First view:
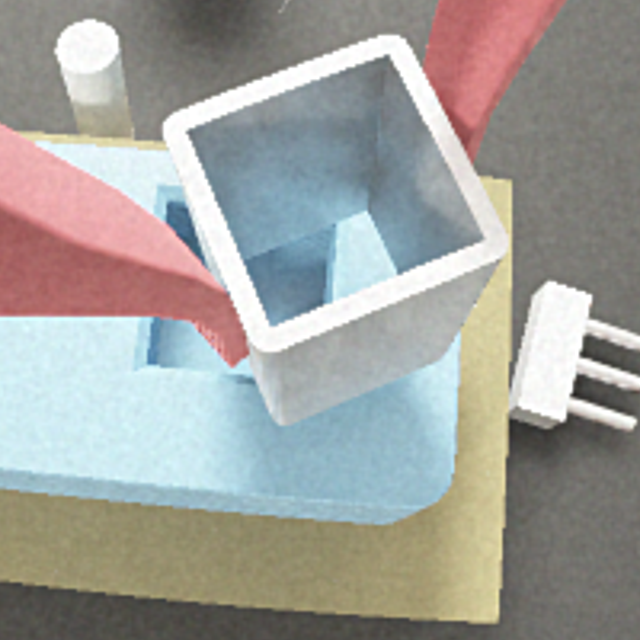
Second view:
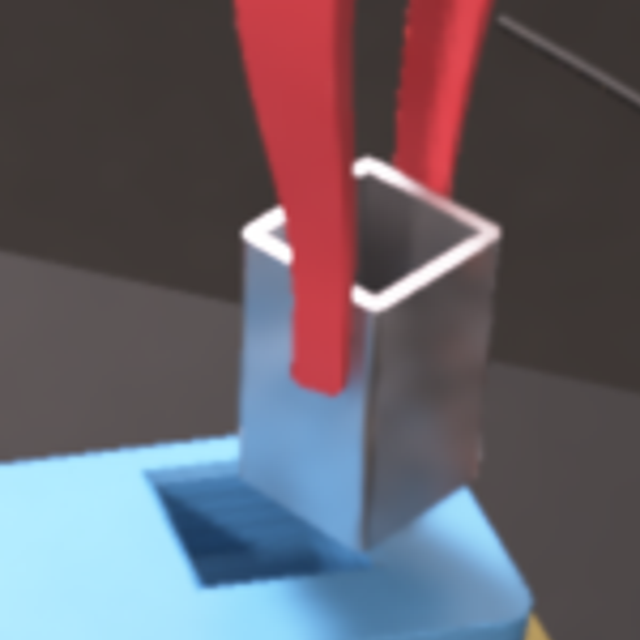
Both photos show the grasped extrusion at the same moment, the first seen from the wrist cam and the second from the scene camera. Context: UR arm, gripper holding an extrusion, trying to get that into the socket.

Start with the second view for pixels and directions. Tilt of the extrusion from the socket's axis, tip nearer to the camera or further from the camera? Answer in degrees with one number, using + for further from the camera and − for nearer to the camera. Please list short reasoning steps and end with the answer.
If it were straight, the extrusion would be seen about 54° from end-on
It's seen about 50° from end-on
Its top leans 54 - 50 = 4° nearer to the camera, so its tip points further from the camera
Answer: +4

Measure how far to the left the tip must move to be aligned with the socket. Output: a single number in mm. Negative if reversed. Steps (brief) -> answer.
Tip at [357, 474], socket at [263, 517]
Gap along the axis ≈ 12.1 mm
Pushed straight in, it lands at [349, 530]
Its miss has a component of 87.1 px to the right
Scale that way ≈ 5.78 px/mm
Offset = 87.1 / 5.78 = 15.1 mm
Answer: +15.1

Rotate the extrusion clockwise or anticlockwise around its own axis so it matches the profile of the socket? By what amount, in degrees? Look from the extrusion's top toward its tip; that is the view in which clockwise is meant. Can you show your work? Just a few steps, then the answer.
Across its tip, its midline runs from [294, 435] to [422, 515]
Matched to the socket, that would run from [329, 422] to [386, 529]
So it's rolled about 28° anticlockwise
Answer: Clockwise, 28°

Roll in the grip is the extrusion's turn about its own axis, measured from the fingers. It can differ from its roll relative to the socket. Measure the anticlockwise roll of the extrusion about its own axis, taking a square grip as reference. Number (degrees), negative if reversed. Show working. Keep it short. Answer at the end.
Across its tip, its midline runs from [294, 435] to [422, 515]
Square in the fingers, that would run from [278, 449] to [438, 501]
So it's rolled about 18° clockwise
Answer: -18

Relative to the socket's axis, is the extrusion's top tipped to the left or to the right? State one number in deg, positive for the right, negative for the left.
-4

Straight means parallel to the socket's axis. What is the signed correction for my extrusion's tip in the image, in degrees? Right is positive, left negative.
-4°
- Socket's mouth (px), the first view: [244, 284]
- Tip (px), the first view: [327, 307]
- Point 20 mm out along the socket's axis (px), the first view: [247, 243]
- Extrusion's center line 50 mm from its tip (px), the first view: [332, 186]
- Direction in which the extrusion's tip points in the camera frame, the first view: [0.00, 0.19, 0.98]
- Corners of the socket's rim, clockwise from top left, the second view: [153, 475], [319, 455], [376, 559], [205, 581]
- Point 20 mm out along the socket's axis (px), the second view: [274, 424]
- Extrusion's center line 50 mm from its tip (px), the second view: [371, 238]
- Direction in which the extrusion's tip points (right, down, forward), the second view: [0.08, 0.73, 0.68]
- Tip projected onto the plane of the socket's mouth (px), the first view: [320, 328]
